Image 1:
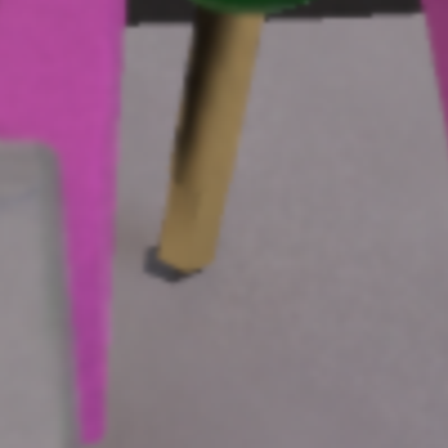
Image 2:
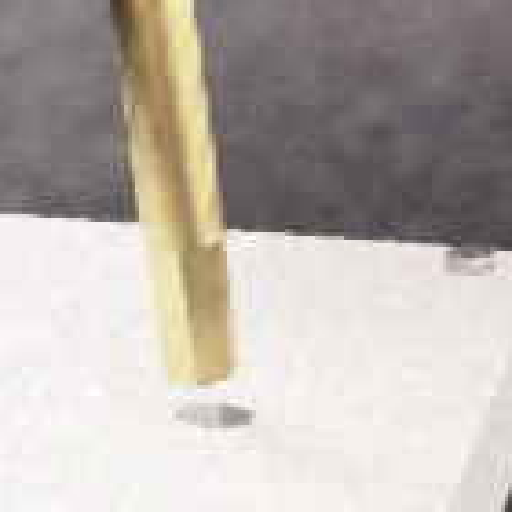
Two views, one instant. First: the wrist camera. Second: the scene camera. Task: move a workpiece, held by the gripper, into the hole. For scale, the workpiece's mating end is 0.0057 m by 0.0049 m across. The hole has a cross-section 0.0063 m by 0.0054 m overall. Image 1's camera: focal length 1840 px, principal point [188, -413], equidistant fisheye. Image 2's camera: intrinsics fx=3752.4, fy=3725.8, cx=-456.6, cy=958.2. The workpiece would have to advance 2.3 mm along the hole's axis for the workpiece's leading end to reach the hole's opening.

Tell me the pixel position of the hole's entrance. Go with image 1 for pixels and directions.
[174, 260]
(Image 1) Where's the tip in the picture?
[185, 253]
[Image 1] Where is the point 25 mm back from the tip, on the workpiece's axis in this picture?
[225, 37]
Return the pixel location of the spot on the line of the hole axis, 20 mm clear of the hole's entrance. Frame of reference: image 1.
[160, 92]
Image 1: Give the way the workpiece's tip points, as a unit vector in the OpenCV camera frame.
[-0.13, 0.92, 0.38]
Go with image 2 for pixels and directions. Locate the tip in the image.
[203, 376]
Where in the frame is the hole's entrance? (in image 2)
[214, 415]
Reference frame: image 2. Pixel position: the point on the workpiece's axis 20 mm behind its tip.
[165, 100]
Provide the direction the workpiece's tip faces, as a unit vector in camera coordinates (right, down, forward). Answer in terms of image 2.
[0.20, 0.90, 0.39]
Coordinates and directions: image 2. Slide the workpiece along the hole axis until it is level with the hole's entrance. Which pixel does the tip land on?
[201, 407]
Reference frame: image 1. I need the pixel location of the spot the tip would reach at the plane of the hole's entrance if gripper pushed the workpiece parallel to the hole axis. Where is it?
[186, 271]
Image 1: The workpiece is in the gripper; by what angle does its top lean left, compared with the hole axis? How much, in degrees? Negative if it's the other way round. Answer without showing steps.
-10.7
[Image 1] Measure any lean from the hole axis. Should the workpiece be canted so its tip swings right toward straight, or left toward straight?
Right
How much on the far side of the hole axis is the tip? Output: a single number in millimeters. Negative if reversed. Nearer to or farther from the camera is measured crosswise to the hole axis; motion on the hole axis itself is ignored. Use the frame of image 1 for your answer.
-1.7
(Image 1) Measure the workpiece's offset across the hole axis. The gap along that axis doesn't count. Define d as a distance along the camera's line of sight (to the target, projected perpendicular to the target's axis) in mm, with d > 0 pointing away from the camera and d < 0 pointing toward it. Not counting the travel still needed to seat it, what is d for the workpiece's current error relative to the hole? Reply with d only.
-1.7
